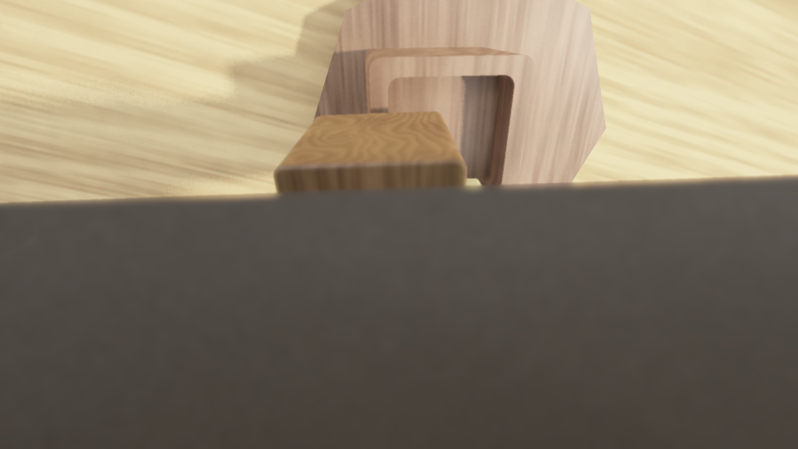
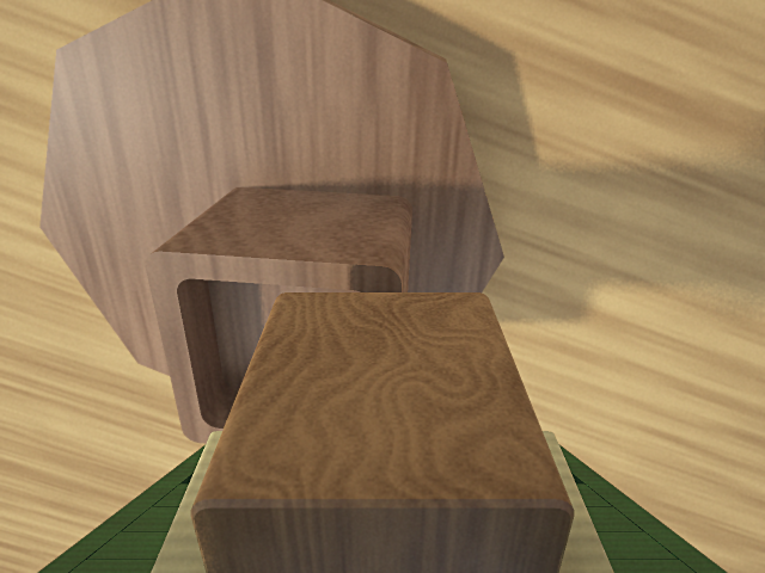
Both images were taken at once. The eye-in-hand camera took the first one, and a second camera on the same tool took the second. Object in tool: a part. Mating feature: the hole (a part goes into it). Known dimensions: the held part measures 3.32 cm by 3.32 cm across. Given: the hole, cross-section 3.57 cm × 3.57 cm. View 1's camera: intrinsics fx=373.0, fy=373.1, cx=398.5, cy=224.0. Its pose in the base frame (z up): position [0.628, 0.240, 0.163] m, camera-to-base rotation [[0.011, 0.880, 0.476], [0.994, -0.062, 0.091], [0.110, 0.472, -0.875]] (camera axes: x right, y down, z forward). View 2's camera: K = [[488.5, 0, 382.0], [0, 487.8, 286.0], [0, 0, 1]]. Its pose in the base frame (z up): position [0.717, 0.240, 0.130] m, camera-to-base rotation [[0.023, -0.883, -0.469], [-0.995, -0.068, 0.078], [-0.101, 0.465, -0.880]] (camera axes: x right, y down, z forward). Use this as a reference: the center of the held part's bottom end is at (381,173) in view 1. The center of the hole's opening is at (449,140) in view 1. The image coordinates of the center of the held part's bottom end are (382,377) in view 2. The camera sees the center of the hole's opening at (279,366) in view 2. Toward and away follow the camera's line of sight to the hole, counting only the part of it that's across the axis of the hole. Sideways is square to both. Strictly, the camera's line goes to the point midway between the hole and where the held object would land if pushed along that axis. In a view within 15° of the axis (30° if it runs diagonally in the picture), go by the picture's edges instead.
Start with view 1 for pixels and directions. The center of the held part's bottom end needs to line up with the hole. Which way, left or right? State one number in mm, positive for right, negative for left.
+21.4
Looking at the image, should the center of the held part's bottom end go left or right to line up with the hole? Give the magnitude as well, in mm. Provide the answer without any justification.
right, 21.4 mm
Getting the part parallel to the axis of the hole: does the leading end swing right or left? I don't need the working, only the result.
left
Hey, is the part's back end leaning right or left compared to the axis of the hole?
left
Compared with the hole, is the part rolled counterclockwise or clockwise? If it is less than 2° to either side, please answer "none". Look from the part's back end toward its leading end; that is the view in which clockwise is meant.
none
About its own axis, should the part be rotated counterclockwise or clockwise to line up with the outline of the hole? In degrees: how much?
clockwise, 2°
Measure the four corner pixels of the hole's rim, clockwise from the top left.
(387,77), (516,74), (500,193), (390,199)
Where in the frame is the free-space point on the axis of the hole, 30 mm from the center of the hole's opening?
(479,177)
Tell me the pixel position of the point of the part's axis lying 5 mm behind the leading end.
(381,180)
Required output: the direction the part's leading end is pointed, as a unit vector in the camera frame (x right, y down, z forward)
[-0.01, -0.48, 0.88]
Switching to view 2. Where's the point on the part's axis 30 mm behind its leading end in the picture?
(382,542)
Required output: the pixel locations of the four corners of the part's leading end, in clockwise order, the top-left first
(277,293), (487,293), (470,447), (294,447)
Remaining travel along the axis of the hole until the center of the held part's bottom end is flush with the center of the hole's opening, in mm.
8.5 mm
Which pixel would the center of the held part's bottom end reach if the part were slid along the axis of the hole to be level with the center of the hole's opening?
(387,348)
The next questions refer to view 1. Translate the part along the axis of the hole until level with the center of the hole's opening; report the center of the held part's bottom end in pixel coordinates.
(379,163)
